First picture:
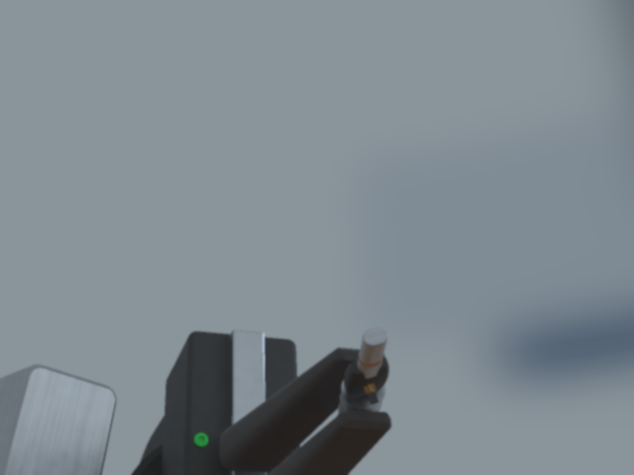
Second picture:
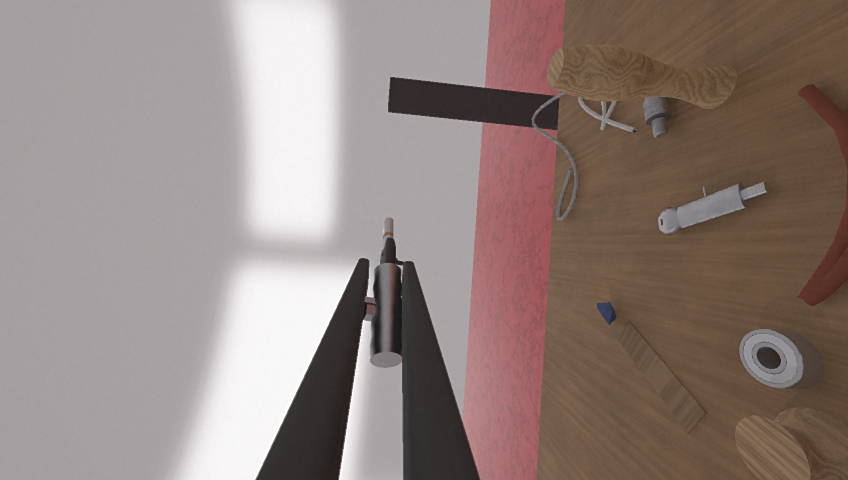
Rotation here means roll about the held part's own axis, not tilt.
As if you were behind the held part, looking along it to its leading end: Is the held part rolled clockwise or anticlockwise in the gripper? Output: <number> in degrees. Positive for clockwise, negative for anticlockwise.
14.5
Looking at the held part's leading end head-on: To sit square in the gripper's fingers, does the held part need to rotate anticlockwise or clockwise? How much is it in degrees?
14.5° clockwise
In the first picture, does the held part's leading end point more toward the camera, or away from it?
toward
